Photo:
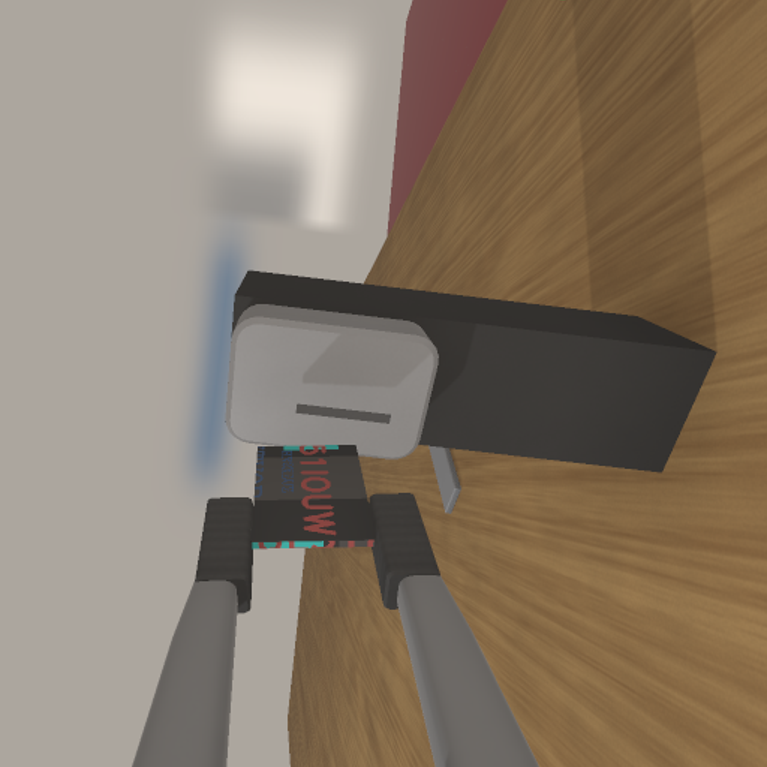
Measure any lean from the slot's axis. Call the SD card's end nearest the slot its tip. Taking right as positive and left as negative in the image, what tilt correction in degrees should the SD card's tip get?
2°

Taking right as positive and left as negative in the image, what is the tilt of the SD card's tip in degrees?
-2°

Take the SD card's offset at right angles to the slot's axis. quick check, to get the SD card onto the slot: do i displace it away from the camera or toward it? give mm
toward the camera, 3.6 mm

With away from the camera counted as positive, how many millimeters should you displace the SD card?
-3.6 mm

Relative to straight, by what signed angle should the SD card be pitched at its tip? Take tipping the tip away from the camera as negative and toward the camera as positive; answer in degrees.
-6°

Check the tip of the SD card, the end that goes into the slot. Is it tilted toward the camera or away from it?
Toward the camera

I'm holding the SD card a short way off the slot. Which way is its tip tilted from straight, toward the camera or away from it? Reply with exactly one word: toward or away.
toward

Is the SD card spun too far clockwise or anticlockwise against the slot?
anticlockwise

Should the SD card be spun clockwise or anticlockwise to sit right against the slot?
clockwise

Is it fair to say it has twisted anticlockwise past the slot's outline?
Yes

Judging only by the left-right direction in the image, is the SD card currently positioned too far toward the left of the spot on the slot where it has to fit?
Yes
